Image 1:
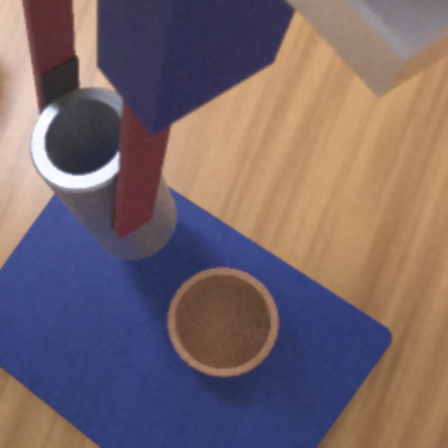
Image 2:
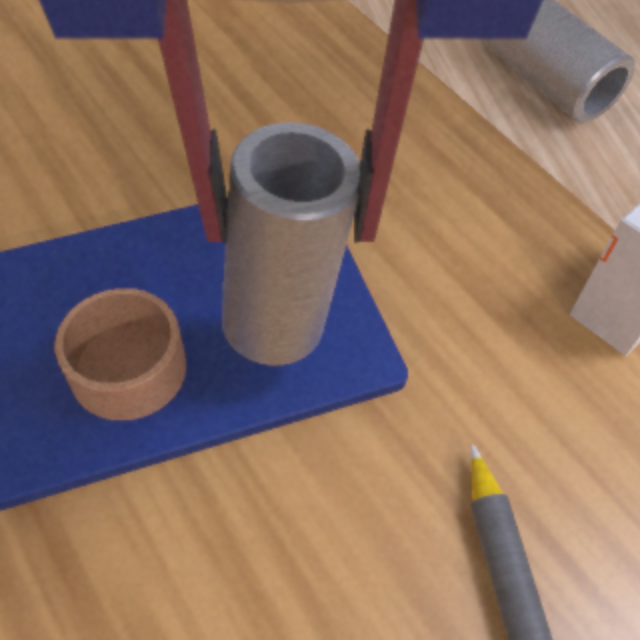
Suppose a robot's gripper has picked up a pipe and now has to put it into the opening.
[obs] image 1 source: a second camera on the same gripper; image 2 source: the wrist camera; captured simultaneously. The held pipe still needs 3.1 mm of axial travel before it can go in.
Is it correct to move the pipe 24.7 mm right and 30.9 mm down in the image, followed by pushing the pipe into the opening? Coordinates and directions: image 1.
No. Tilt the pipe's rear end 3° right and 6° down in the image, pivoting on its tip. Then make that move, and push it straight in.
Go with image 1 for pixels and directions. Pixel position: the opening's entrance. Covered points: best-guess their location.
(221, 321)
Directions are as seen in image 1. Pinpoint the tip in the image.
(133, 218)
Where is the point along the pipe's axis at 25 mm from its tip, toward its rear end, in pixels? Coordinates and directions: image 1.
(113, 186)
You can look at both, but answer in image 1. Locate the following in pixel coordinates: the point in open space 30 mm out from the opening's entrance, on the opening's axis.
(218, 309)
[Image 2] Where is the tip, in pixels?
(272, 321)
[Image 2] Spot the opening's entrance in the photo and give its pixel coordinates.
(117, 336)
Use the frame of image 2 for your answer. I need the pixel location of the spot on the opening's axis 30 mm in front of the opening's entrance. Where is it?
(90, 261)
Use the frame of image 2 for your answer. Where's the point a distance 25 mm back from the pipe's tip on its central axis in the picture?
(282, 258)
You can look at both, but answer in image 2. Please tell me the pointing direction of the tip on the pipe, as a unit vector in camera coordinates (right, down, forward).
[-0.11, 0.53, 0.84]
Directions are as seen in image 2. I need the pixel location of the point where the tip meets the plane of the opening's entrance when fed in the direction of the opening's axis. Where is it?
(273, 328)
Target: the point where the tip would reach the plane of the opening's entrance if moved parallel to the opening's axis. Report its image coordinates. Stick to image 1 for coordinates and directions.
(135, 221)
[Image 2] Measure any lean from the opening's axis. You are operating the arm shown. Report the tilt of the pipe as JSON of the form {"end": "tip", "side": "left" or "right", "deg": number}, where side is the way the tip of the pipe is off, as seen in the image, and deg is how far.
{"end": "tip", "side": "left", "deg": 6}
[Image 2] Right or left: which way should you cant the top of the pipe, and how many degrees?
Left, 6 degrees
